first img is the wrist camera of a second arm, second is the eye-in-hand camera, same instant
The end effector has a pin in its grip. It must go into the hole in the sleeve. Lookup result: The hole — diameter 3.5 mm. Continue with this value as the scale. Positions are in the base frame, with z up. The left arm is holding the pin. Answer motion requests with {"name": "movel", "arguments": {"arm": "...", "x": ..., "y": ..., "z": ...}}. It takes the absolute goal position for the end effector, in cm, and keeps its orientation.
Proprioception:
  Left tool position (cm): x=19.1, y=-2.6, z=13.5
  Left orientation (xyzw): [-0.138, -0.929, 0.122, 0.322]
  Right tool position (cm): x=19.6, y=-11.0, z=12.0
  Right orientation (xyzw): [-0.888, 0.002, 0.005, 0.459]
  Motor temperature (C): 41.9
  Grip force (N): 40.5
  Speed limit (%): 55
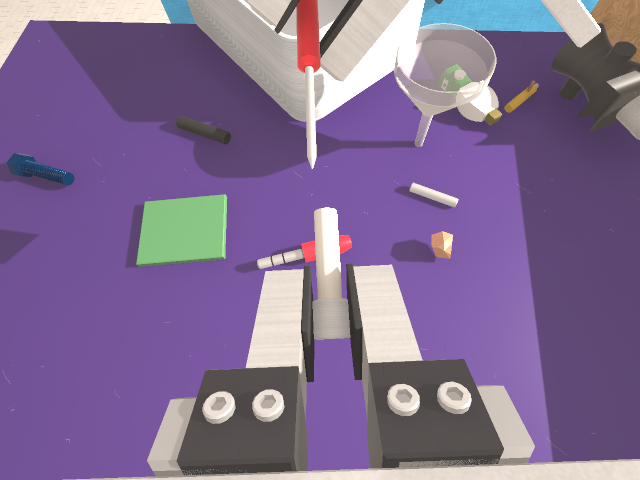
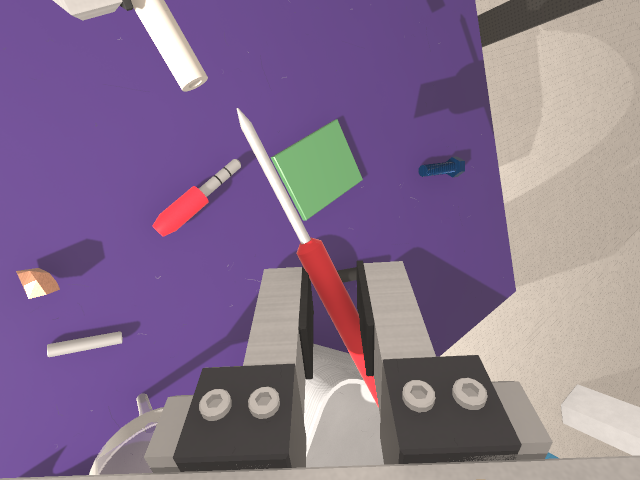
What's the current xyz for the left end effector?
x=19.1, y=-2.6, z=13.5
